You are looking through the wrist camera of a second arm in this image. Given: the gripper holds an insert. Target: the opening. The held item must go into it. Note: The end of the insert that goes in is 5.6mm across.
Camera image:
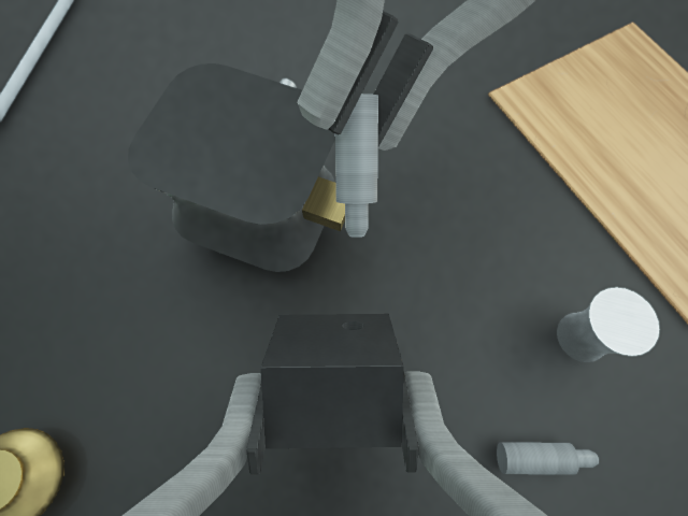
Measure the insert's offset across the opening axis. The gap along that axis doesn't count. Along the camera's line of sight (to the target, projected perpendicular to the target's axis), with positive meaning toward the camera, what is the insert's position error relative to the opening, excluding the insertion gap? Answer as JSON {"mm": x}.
{"mm": 5}
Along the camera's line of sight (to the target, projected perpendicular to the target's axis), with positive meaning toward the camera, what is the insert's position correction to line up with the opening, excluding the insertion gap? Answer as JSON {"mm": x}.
{"mm": -5}
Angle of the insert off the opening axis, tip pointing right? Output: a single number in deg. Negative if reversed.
0
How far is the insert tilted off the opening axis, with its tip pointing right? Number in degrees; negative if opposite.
0
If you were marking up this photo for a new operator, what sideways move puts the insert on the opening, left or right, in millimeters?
Left, 1 mm
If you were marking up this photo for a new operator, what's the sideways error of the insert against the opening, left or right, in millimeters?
Right, 1 mm
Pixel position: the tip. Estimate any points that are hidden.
(356, 235)
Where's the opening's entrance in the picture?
(353, 325)
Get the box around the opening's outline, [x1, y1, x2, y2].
[342, 321, 363, 330]
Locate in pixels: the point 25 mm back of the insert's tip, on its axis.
(356, 130)
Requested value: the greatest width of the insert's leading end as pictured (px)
15 px
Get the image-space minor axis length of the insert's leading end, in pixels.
3 px
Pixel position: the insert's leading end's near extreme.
(356, 237)
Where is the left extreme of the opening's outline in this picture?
(342, 325)
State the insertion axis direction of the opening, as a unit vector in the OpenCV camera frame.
[0.01, 0.97, 0.25]
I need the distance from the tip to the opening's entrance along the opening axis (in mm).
26 mm
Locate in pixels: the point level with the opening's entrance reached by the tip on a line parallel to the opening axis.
(356, 332)
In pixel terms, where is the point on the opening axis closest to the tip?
(352, 231)
